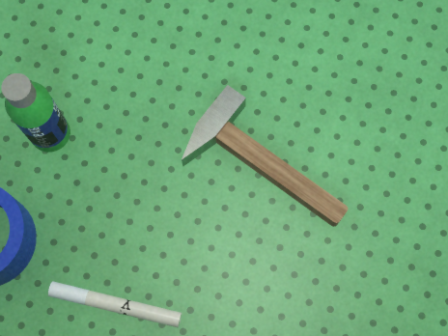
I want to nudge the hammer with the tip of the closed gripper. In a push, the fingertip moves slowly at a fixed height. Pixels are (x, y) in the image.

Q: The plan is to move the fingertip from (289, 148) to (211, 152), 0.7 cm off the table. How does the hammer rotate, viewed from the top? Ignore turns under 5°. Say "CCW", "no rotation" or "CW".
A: CW
